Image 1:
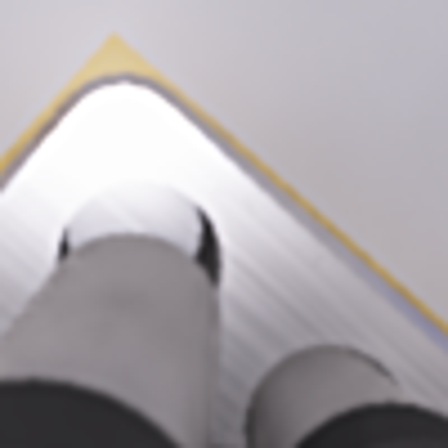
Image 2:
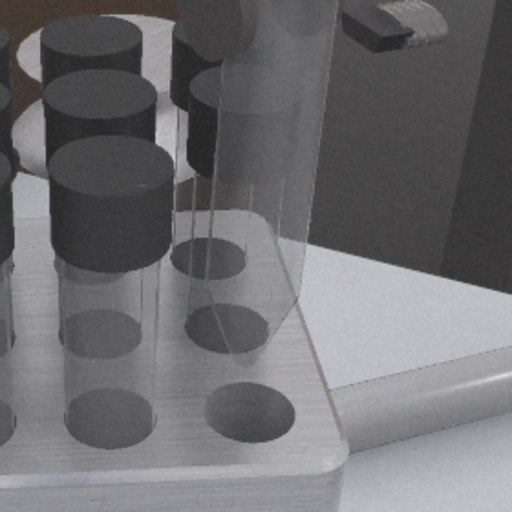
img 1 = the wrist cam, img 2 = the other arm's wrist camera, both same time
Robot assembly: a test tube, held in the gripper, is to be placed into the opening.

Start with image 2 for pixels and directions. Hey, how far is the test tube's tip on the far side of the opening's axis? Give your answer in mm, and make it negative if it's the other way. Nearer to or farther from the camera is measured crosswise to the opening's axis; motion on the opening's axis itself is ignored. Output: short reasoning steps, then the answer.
Tip at (244, 360), opening at (248, 411)
Gap along the axis ≈ 11.2 mm
Pushed straight in, it lands at (240, 405)
Its miss has a component of 5.2 px further from the camera
Scale that way ≈ 3.41 px/mm
Offset = 5.2 / 3.41 = 1.5 mm
So: 1.5
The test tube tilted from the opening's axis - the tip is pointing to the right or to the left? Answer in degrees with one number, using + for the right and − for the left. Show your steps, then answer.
Tip at (244, 360)
50 mm back along its center line: (271, 105)
If it were straight, that would be at (267, 116)
The difference has a component of 3.5 px to the right
At about 6.23 px/mm, that's 3.5 / 6.23 = 0.6 mm
Its rear end leans asin(0.6 / 50) = 1° that way, so its tip points to the left
So: -1
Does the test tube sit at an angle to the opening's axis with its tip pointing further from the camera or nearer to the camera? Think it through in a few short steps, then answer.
If it were straight, the test tube would be seen about 52° from end-on
It's seen about 57° from end-on
Its rear end leans 57 - 52 = 5° further from the camera, so its tip points nearer to the camera
So: nearer
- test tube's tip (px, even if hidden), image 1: (139, 296)
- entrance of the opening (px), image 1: (139, 262)
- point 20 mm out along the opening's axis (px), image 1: (143, 284)
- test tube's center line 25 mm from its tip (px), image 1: (120, 347)
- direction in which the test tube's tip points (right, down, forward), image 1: [0.07, -0.02, 1.00]
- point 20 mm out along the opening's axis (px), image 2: (257, 327)
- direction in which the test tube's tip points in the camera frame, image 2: [-0.01, 0.86, 0.52]
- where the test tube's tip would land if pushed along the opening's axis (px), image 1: (137, 283)
